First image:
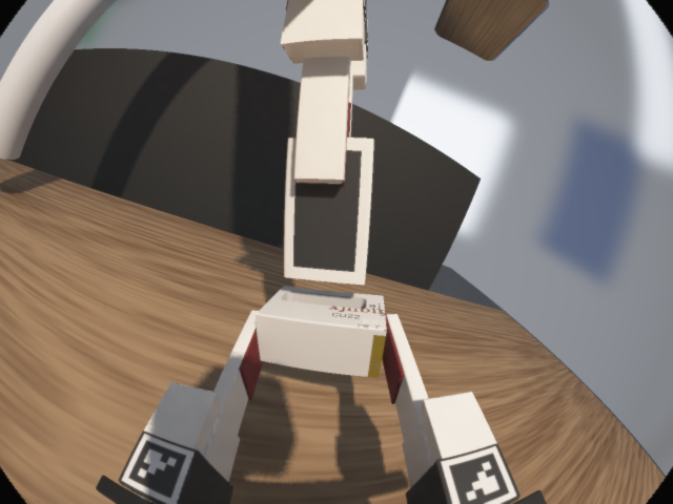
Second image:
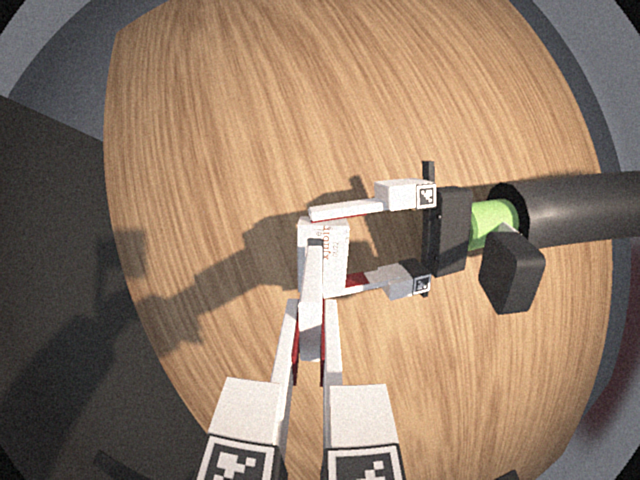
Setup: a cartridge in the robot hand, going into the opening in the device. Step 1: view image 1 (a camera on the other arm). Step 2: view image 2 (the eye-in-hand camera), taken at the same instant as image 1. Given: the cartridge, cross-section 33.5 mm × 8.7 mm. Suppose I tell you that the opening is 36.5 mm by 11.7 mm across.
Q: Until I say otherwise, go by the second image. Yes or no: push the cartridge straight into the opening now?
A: Yes. It's lined up and straight, so slide it straight in.

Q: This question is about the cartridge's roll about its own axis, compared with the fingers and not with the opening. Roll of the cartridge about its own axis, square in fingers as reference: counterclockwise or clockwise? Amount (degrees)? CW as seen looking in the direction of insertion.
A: 0 degrees
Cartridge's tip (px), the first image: (324, 278)
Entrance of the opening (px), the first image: (324, 299)
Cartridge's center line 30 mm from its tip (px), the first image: (327, 205)
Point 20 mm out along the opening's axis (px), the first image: (325, 254)
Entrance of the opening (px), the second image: (314, 264)
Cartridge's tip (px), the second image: (314, 271)
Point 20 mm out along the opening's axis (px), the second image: (313, 279)
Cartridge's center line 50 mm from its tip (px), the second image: (310, 325)
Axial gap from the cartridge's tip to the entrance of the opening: 9.8 mm
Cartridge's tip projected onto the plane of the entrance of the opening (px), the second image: (314, 264)
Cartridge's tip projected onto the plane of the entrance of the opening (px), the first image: (324, 299)
